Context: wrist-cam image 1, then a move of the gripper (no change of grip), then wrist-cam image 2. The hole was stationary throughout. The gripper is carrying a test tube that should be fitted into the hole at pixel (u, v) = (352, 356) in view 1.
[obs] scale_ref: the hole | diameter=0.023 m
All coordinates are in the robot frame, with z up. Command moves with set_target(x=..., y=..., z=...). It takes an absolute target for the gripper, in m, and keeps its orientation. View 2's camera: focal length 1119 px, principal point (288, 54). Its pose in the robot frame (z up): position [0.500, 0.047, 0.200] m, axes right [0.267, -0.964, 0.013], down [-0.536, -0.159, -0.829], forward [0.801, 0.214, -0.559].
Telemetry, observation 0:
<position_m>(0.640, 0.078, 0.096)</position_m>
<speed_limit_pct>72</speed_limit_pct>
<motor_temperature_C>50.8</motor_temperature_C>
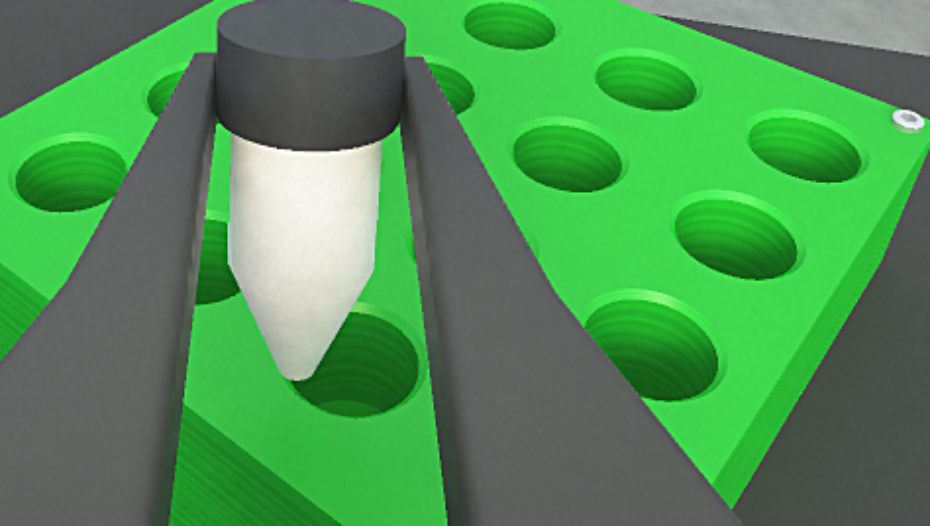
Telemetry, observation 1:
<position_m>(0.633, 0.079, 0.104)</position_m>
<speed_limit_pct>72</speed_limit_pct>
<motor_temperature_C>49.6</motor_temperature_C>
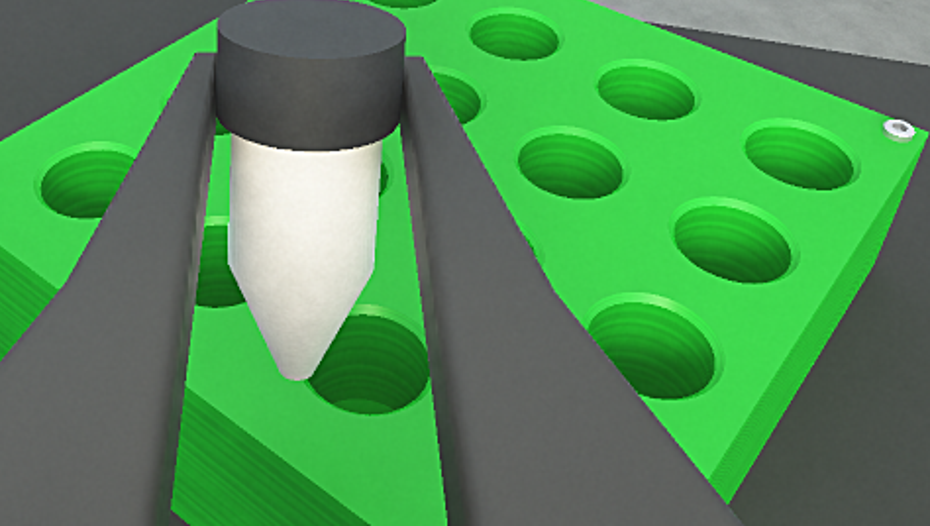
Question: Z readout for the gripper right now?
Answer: 0.104

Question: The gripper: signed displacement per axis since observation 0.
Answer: (-0.007, 0.001, 0.008)

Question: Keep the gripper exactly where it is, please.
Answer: set_target(x=0.633, y=0.079, z=0.104)

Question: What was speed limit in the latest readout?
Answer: 72%
